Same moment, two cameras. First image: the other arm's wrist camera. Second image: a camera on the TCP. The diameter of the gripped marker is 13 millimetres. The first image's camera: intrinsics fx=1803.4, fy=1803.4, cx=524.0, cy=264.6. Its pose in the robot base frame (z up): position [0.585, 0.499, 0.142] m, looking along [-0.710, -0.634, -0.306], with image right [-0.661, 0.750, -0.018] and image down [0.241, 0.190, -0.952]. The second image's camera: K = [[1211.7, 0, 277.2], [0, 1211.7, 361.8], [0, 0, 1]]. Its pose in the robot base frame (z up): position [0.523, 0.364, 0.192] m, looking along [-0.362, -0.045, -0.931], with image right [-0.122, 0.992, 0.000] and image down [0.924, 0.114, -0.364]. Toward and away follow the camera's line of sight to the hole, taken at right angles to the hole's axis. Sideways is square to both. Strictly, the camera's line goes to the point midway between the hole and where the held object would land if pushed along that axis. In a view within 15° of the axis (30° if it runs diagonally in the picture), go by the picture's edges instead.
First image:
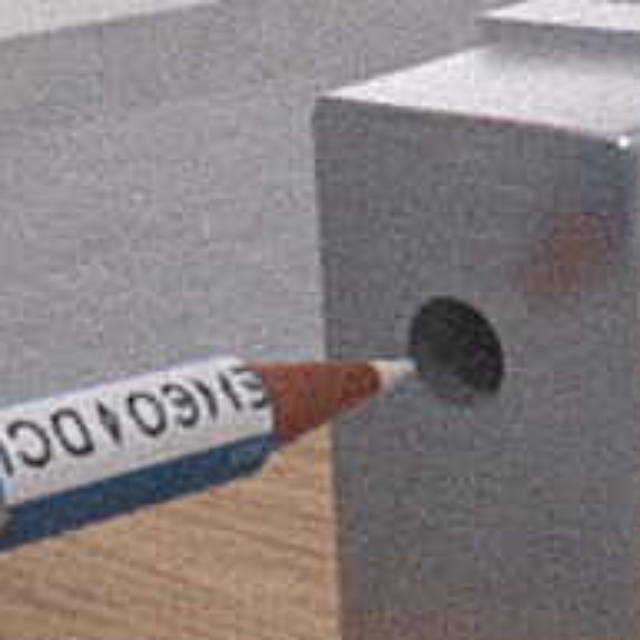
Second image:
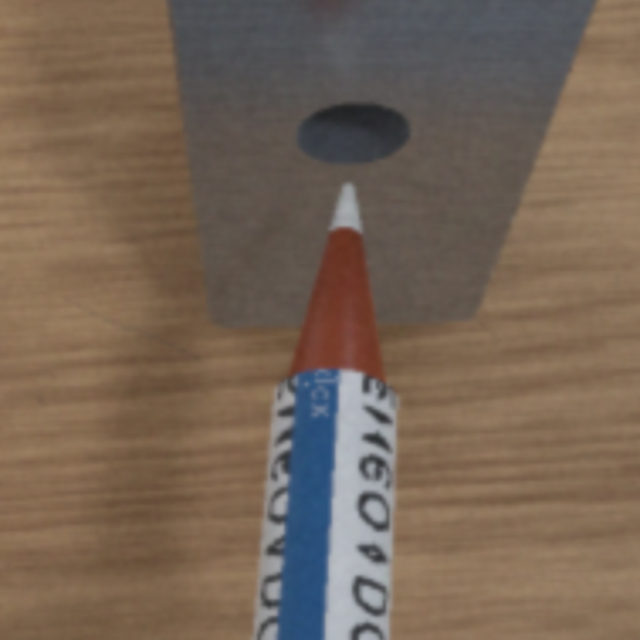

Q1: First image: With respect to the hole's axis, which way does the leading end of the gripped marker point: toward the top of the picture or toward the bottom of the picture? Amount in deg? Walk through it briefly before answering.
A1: Leading end at (410, 367)
50 mm back along its center line: (40, 467)
If it were straight, that would be at (82, 540)
The difference has a component of 84.5 px toward the top of the picture
At about 11.03 px/mm, that's 84.5 / 11.03 = 7.7 mm
Its back end leans asin(7.7 / 50) = 9° that way, so its leading end points toward the bottom of the picture
Final answer: Down, 9°

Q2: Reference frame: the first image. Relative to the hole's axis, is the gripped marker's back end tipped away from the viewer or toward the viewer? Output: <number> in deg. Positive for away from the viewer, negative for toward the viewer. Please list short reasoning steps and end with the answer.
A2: If it were straight, the gripped marker would be seen about 42° from end-on
It's seen about 44° from end-on
Its back end leans 44 - 42 = 2° away from the viewer, so its leading end points toward the viewer
Final answer: +2
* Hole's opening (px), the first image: (455, 353)
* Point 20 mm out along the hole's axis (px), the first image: (347, 411)
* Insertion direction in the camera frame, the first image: [0.54, -0.27, 0.80]
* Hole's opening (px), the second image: (353, 135)
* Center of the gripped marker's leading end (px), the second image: (348, 187)
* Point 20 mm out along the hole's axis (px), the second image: (361, 288)
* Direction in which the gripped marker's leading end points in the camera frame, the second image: [0.08, -0.88, 0.47]
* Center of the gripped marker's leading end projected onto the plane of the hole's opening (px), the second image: (345, 132)
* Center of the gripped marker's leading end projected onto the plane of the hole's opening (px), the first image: (448, 347)
